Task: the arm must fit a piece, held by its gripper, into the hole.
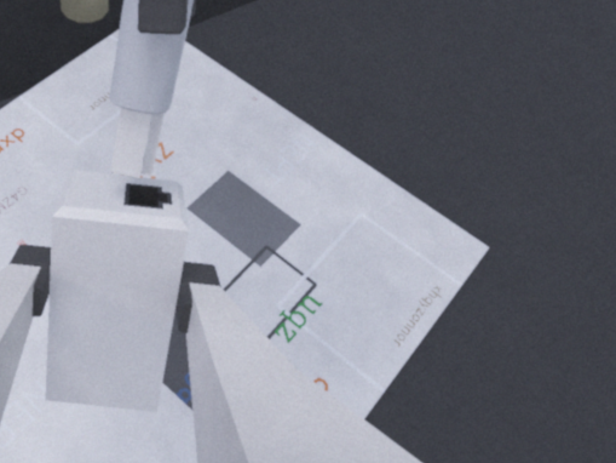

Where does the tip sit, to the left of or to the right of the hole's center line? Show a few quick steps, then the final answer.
Tip at (129, 166), hole at (143, 195)
Gap along the axis ≈ 6.9 mm
Pushed straight in, it lands at (126, 194)
Its miss has a component of 17.7 px to the left
Scale that way ≈ 4.21 px/mm
Offset = 17.7 / 4.21 = 4.2 mm
Answer: left
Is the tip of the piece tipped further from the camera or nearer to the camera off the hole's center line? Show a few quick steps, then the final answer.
If it were straight, the piece would be seen about 71° from end-on
It's seen about 68° from end-on
Its back end leans 71 - 68 = 3° nearer to the camera, so its tip points further from the camera
Answer: further
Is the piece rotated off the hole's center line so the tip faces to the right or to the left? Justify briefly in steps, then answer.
Tip at (129, 166)
20 mm back along its center line: (144, 78)
If it were straight, that would be at (138, 76)
The difference has a component of 6.3 px to the right
At about 4.72 px/mm, that's 6.3 / 4.72 = 1.3 mm
Its back end leans asin(1.3 / 20) = 4° that way, so its tip points to the left
Answer: left
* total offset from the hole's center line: 4.2 mm
